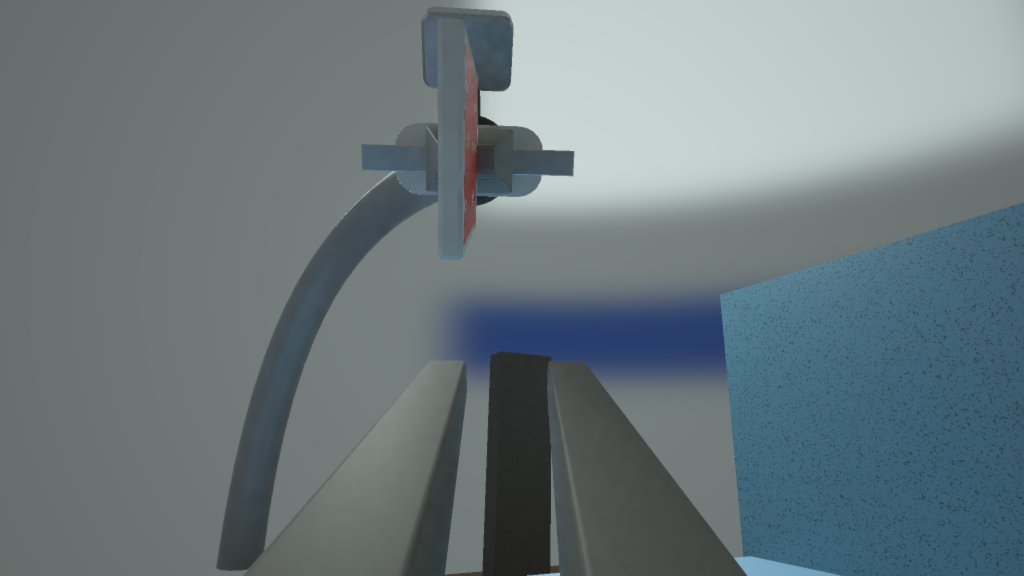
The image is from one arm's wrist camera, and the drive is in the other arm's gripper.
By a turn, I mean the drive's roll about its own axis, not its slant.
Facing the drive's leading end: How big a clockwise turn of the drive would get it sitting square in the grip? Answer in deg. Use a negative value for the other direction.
0
